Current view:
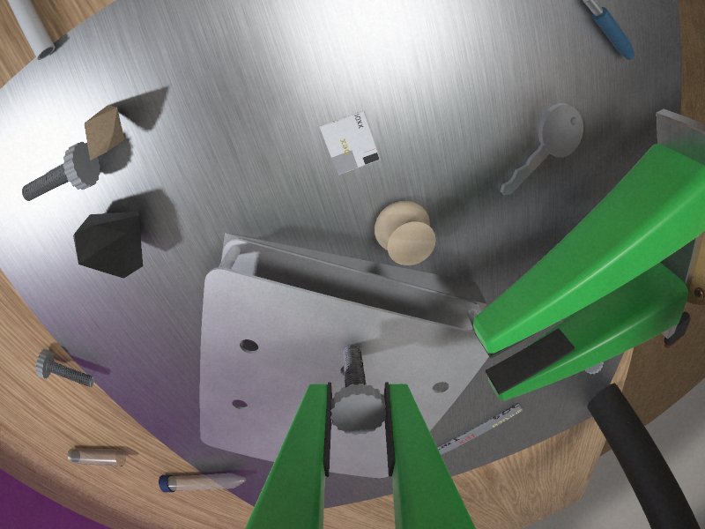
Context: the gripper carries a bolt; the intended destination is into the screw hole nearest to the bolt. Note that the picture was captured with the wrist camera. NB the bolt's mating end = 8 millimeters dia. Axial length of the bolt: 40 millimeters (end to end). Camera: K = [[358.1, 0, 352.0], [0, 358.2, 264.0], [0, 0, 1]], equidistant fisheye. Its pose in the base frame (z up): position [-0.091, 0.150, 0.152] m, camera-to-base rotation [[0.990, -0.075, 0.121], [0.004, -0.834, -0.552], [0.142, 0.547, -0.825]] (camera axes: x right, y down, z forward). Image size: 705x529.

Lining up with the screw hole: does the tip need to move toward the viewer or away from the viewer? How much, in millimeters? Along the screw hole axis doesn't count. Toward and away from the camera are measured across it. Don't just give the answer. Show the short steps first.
Tip at (351, 352), screw hole at (349, 370)
Gap along the axis ≈ 1.0 mm
Pushed straight in, it lands at (351, 350)
Its miss has a component of 19.8 px toward the viewer
Scale that way ≈ 1.55 px/mm
Offset = 19.8 / 1.55 = 12.8 mm
Final answer: 12.8 mm away

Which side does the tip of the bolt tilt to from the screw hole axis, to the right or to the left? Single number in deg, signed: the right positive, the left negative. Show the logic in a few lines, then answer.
Tip at (351, 352)
30 mm back along its center line: (356, 397)
If it were straight, that would be at (351, 409)
The difference has a component of 4.9 px to the right
At about 2.78 px/mm, that's 4.9 / 2.78 = 1.8 mm
Its tail end leans asin(1.8 / 30) = 3° that way, so its tip points to the left
Final answer: -3

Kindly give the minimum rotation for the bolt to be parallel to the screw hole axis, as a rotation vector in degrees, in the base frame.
[12, -3, 2]

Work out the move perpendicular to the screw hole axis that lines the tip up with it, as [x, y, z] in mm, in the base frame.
[-1.0, -12.8, 0.4]

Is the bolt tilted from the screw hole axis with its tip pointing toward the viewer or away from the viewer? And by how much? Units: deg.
12 degrees away
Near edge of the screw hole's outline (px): (349, 364)
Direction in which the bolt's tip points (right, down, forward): [-0.06, -0.32, 0.95]
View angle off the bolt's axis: 33 degrees
